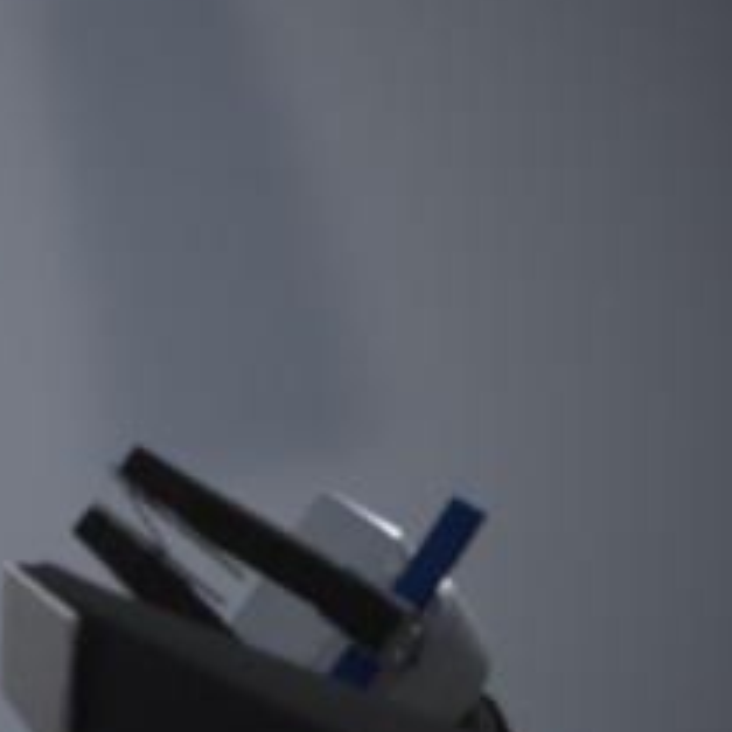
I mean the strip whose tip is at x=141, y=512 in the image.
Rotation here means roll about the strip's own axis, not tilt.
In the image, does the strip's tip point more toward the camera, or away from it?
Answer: Toward
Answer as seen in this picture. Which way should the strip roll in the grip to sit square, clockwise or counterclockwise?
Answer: Counterclockwise
